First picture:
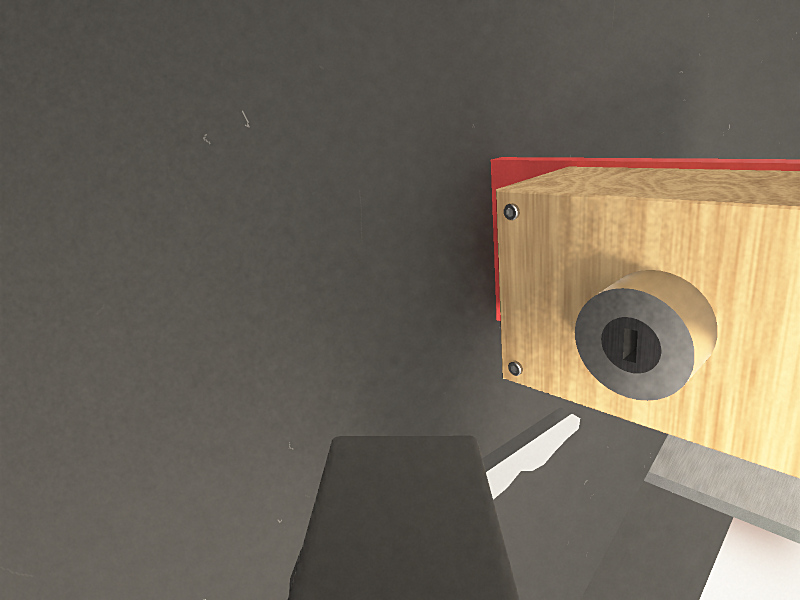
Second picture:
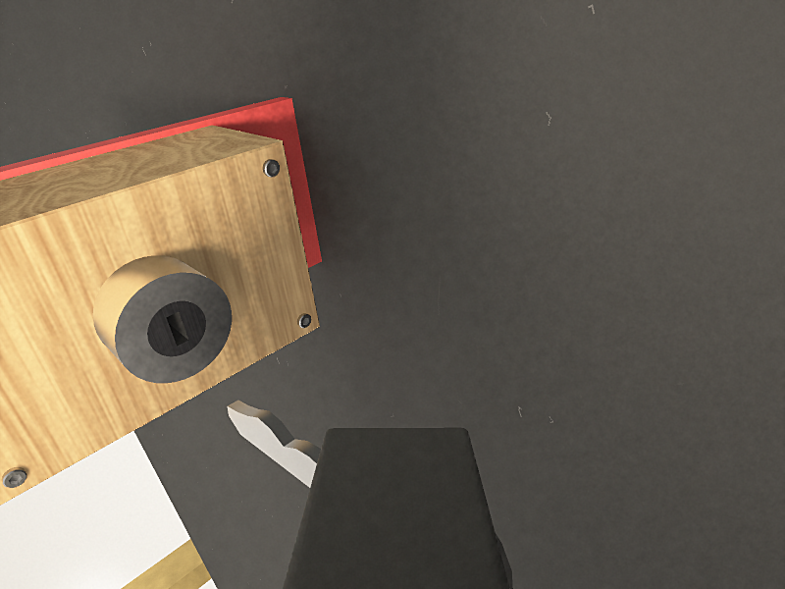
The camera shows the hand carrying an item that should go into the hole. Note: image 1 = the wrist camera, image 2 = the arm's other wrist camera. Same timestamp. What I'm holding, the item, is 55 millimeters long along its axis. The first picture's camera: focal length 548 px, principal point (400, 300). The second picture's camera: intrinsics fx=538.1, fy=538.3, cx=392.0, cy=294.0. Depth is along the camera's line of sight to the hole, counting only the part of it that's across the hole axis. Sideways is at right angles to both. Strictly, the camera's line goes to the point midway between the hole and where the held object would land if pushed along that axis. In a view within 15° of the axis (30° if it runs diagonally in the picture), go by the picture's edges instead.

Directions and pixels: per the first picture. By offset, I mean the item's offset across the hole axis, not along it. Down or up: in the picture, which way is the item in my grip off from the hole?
down
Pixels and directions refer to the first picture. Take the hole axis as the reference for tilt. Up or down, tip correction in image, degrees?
Up 5°
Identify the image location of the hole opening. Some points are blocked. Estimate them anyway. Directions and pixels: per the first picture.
(630, 345)
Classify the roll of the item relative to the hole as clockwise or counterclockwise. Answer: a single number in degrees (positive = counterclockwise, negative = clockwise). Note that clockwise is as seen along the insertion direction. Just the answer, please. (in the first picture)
-7
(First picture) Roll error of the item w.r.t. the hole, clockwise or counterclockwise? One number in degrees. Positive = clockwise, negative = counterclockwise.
7
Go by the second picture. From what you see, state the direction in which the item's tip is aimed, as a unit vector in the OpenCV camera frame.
[-0.75, -0.29, 0.59]
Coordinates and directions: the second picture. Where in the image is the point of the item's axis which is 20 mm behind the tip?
(308, 462)
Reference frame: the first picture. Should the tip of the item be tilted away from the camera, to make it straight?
Yes
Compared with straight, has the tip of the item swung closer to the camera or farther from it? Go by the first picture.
closer
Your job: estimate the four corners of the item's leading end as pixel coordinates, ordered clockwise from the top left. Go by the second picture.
(227, 406), (238, 399), (240, 409), (228, 415)
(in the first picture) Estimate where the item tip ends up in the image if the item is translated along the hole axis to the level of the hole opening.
(651, 349)
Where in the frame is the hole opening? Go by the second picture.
(177, 329)
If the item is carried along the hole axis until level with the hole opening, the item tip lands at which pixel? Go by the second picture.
(158, 339)
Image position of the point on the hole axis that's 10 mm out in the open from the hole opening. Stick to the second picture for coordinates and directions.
(198, 345)
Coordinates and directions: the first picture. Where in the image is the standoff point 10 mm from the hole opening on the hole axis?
(609, 363)
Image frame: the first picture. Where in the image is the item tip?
(573, 420)
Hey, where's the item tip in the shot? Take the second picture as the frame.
(233, 407)
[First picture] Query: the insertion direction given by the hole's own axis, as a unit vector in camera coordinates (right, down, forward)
[0.70, -0.31, 0.64]
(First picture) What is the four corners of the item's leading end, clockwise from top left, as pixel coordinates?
(568, 412), (580, 418), (578, 428), (567, 422)
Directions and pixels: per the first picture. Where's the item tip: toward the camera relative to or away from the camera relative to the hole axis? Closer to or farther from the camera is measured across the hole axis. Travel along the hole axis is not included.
toward
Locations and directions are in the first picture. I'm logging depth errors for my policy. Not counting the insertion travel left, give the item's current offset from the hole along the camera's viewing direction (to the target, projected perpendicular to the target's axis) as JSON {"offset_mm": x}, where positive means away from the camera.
{"offset_mm": -2.9}
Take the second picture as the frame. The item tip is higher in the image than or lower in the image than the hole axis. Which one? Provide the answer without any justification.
lower
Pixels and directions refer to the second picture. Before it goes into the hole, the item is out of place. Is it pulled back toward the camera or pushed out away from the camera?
Pulled back
